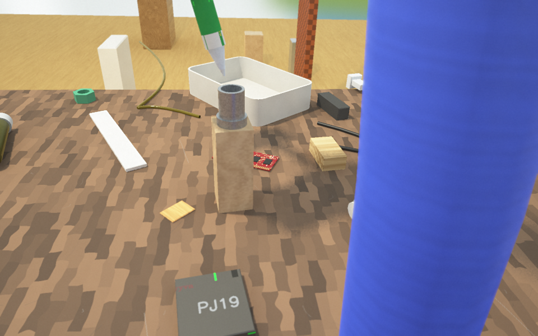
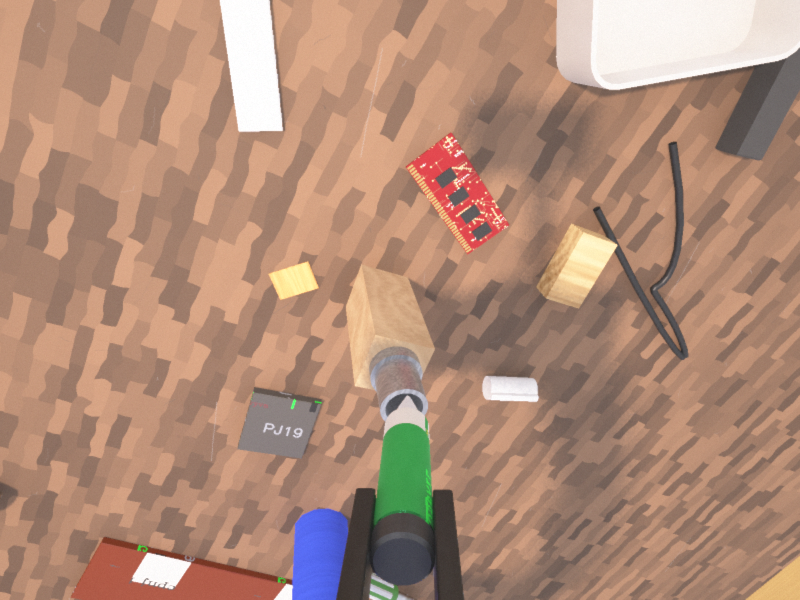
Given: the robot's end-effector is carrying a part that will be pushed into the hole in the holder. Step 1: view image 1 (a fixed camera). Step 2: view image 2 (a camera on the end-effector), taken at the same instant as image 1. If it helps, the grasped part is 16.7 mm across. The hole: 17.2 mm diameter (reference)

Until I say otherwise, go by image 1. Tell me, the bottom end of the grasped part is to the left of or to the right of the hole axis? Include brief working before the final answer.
Leading end at [224, 76], hole at [231, 88]
Gap along the axis ≈ 6.9 mm
Pushed straight in, it lands at [224, 84]
Its miss has a component of 6.7 px to the left
Scale that way ≈ 1.23 px/mm
Offset = 6.7 / 1.23 = 5.4 mm
=> Left
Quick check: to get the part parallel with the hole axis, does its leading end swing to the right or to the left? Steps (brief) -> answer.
Leading end at [224, 76]
50 mm back along its center line: [205, 12]
If it were straight, that would be at [222, 11]
The difference has a component of 17.4 px to the left
At about 1.33 px/mm, that's 17.4 / 1.33 = 13.1 mm
Its back end leans asin(13.1 / 50) = 15° that way, so its leading end points to the right
=> Left
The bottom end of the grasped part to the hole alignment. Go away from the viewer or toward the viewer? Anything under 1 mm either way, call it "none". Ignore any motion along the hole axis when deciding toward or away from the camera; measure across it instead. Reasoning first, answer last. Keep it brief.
Image 1: leading end at [224, 76], hole at [231, 88]
Image 2: leading end at [407, 397], hole at [404, 408]
Let g be the gap along the axis, d the offset away from image 1's camera, and s the offset to the right in image 1
s ≈ -5.4 mm
In image 1 it looks 10.1 mm out along the axis: 0.94 g + 0.35 d = 10.1
In image 2 it looks -4.1 mm out along the axis: 0.67 g - 0.58 d + 0.47 s = -4.1
Solving: g = 6.8 mm, d = 10.6 mm
=> Toward
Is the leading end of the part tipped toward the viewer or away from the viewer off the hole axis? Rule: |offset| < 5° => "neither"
Toward
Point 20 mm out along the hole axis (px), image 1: [230, 64]
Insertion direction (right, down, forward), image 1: [-0.04, 0.85, 0.52]
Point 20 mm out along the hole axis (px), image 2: [411, 440]
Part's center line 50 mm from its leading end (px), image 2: [405, 469]
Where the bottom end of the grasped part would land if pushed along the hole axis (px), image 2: [405, 387]
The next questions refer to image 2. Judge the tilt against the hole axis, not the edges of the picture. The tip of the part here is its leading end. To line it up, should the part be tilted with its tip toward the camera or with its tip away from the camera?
Tilt it 14° with its tip toward the camera.
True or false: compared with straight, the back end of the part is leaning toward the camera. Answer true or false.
true
